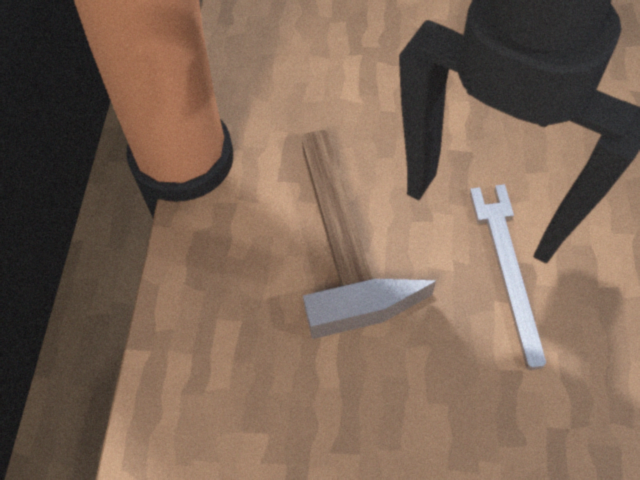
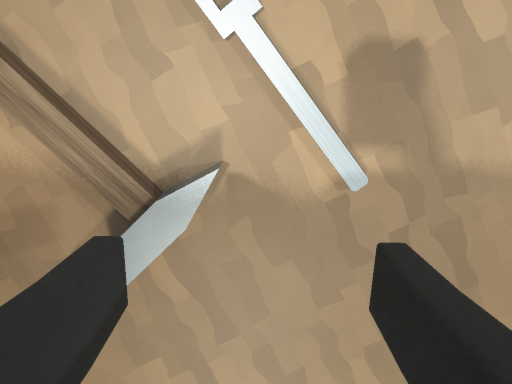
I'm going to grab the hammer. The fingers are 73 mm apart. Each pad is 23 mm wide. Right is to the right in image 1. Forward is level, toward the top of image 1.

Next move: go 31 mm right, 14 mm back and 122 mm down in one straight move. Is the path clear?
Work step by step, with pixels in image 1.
Path of the gripper's tip: (483, 213) to (500, 315)
Height above the table: 148 mm to 26 mm
Nothing is in the way.
Answer: Yes
